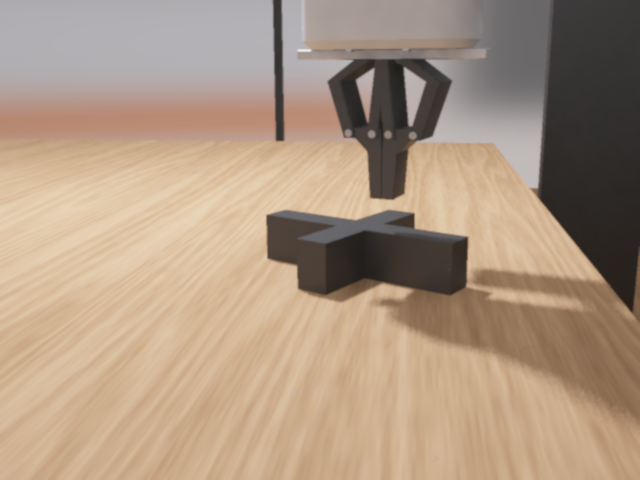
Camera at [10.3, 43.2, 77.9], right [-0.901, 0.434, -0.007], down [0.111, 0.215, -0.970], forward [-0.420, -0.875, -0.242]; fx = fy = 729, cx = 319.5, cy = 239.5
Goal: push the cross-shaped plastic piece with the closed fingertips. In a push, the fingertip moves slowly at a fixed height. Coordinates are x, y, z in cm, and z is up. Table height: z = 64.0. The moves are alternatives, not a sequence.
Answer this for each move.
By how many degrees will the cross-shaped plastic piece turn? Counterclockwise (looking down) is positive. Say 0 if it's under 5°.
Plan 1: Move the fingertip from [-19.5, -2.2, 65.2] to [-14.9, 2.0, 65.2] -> -8
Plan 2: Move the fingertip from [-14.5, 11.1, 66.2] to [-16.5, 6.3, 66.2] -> 22
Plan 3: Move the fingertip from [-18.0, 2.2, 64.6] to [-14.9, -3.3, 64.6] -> 46
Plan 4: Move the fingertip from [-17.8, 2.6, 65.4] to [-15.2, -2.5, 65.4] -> 38
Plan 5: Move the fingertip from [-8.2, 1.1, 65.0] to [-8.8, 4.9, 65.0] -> 26
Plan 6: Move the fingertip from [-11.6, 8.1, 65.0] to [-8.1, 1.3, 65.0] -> -40
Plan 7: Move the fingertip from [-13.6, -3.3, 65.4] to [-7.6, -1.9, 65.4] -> 33
